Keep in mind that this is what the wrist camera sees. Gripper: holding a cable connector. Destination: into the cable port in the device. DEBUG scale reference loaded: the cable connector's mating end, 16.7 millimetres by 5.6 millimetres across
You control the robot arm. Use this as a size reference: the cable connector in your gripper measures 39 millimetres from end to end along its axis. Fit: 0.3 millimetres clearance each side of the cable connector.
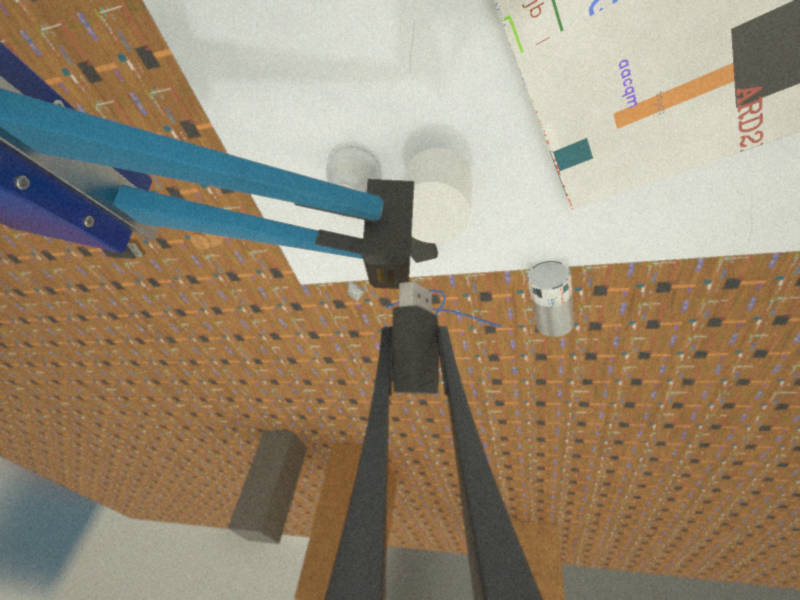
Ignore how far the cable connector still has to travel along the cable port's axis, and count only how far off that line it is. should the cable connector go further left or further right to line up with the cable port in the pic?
further left
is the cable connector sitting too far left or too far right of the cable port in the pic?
too far right
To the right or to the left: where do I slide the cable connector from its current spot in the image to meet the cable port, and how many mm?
To the left, 11.4 mm
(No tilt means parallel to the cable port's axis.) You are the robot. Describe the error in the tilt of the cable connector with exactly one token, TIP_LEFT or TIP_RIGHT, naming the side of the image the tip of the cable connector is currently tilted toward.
TIP_LEFT
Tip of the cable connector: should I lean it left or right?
Right.
